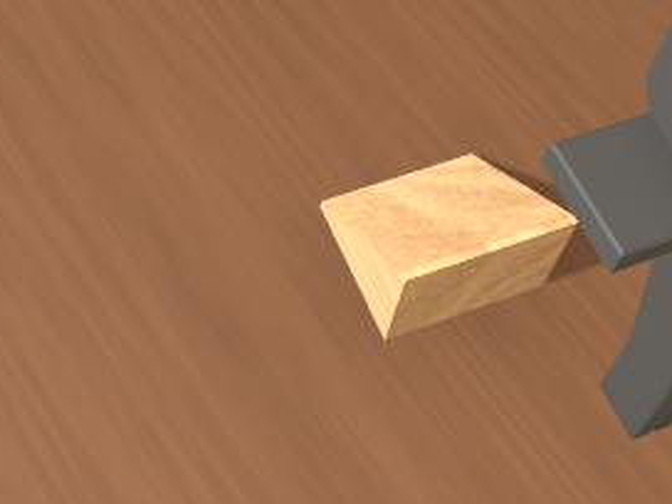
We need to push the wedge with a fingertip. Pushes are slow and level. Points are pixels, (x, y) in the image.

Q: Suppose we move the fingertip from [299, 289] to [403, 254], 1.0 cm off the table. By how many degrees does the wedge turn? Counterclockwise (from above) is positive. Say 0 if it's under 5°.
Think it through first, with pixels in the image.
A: In the image, it goes mostly right.
The center of mass is at [447, 242].
The push's line passes through the center of mass.
Pushing right, through the center of mass, slides it with almost no turn.
Answer: 0
